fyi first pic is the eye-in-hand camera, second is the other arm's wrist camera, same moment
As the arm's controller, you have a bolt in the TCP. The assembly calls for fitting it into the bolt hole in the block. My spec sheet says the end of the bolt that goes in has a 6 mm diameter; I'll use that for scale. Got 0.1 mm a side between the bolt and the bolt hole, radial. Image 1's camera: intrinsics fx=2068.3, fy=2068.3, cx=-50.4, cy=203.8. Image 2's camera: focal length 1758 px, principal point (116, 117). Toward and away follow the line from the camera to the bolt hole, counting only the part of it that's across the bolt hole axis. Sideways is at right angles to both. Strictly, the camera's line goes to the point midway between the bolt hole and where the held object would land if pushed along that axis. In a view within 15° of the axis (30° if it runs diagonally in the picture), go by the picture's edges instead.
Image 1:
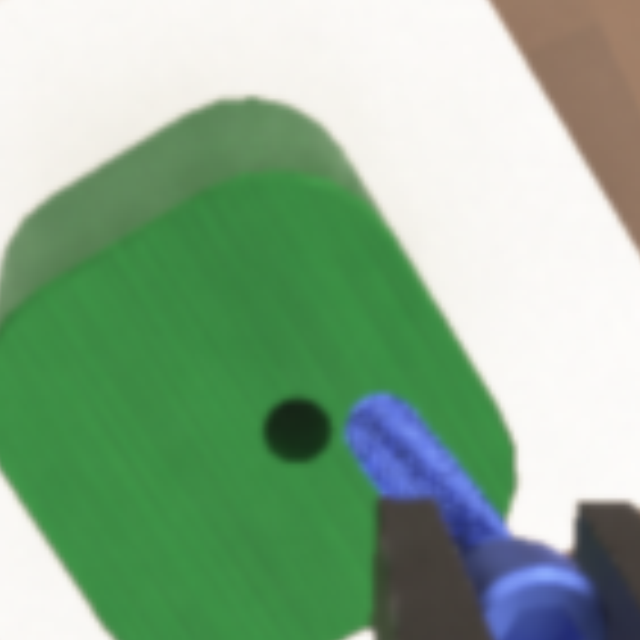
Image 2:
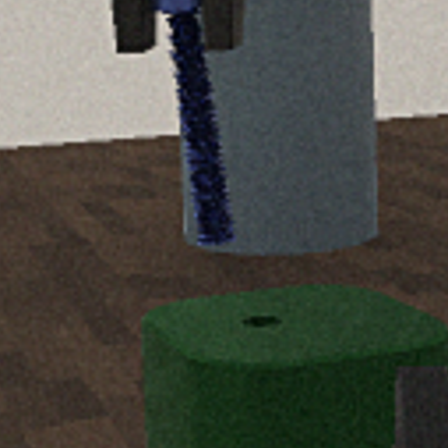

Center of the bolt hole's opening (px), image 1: (297, 430)
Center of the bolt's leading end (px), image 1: (380, 427)
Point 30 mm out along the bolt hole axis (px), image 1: (334, 560)
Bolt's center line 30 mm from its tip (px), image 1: (488, 571)
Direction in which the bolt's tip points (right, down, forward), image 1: [-0.04, -0.22, 0.97]
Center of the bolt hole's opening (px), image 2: (261, 321)
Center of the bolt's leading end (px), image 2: (217, 241)
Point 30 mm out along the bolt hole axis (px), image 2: (254, 125)
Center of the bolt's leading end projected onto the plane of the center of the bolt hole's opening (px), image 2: (221, 328)
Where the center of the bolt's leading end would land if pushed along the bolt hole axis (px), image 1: (360, 378)
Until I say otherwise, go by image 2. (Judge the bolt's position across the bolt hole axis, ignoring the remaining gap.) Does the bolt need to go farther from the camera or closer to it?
Farther from the camera, by 4 mm.
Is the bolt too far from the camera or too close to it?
Too close to the camera, by 4 mm.
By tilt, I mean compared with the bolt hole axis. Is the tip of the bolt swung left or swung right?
It's swung right.
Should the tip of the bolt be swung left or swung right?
It should be swung left.
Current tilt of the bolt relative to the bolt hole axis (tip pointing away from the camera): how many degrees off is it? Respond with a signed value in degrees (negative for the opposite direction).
-1
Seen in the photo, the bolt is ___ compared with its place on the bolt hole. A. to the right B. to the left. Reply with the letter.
B
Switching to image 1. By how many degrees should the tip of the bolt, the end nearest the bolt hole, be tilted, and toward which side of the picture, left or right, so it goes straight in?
6° to the right
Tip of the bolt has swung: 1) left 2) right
1
